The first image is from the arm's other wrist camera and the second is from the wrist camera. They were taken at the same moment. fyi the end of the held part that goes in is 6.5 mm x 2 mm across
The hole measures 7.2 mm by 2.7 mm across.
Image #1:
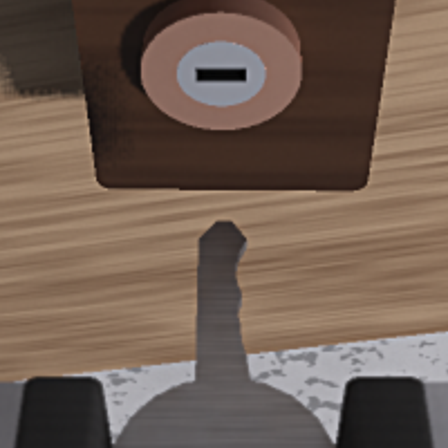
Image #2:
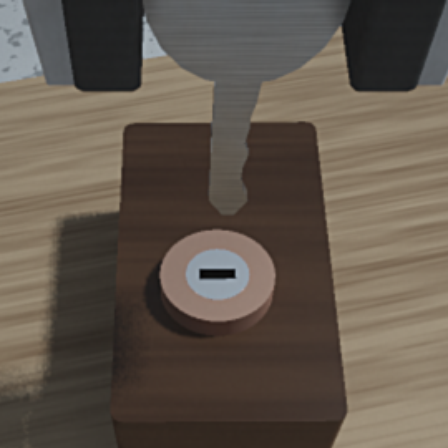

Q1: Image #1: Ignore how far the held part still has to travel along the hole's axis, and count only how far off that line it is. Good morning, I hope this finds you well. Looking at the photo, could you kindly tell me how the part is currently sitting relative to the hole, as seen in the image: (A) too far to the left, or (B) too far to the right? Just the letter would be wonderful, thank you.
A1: B
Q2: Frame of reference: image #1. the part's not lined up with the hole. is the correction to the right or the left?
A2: to the left
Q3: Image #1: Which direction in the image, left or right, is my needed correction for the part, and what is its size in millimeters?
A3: Left, 0.7 mm
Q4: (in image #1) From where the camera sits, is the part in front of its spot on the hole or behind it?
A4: behind
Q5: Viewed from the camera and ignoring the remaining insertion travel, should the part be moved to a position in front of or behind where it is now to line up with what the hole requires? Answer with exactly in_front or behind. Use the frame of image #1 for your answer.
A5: in_front
